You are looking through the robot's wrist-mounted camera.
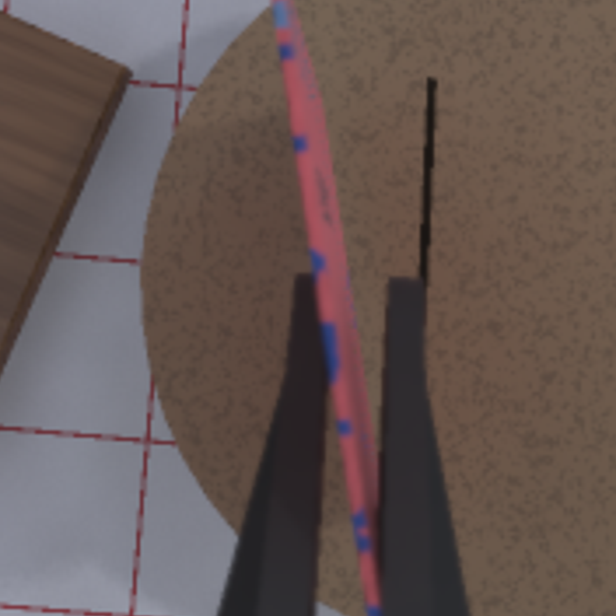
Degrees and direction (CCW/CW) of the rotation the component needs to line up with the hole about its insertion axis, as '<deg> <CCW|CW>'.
11 CW

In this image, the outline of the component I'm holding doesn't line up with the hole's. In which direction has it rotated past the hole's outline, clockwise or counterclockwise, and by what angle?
Counterclockwise, 11°.

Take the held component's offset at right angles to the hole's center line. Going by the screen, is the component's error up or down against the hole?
The error is down on the screen.

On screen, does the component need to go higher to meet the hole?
Yes

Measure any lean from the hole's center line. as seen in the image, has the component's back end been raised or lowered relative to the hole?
it's been lowered.

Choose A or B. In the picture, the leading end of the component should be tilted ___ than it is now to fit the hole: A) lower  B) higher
A

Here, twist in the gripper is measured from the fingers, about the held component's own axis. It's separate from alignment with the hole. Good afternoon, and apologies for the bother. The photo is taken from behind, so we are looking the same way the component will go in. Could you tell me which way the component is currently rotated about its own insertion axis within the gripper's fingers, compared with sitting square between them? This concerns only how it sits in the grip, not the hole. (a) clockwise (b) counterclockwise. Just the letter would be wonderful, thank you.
b

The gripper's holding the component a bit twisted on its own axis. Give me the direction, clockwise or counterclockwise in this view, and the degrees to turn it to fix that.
Clockwise, 11°

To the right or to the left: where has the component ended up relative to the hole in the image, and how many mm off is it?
To the left, 9.5 mm

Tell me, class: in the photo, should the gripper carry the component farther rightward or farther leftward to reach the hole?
It should carry it farther rightward.

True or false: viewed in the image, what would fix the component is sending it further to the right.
True
